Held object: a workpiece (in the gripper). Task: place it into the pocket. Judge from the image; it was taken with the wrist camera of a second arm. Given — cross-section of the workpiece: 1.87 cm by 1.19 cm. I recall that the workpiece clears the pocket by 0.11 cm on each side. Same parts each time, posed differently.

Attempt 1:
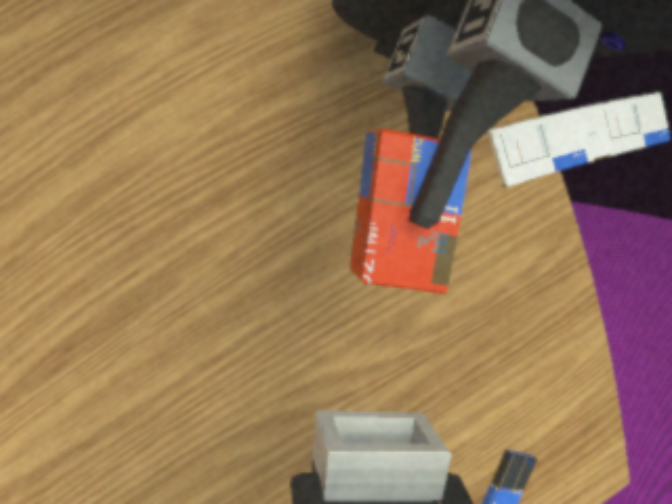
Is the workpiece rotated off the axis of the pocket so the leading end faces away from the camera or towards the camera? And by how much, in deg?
away, 1 deg
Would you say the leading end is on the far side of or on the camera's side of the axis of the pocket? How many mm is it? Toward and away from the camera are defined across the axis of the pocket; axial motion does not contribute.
0 mm
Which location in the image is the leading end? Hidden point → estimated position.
(396, 282)

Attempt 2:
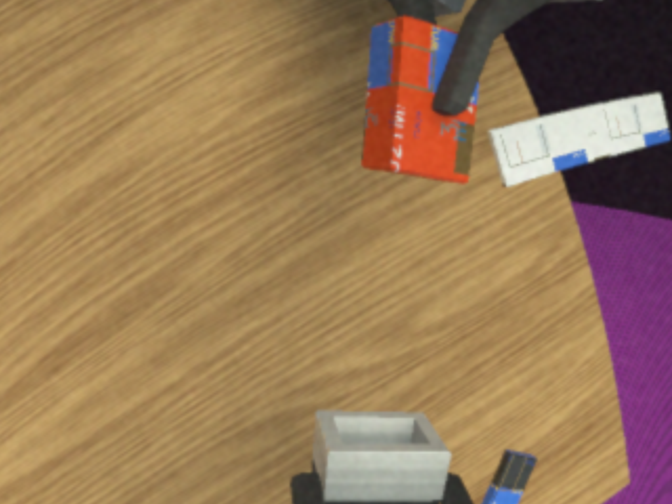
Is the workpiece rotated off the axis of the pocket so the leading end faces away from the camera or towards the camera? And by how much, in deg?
towards, 2 deg
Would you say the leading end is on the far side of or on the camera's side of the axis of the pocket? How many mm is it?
camera's side, 1 mm
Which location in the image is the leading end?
(414, 175)
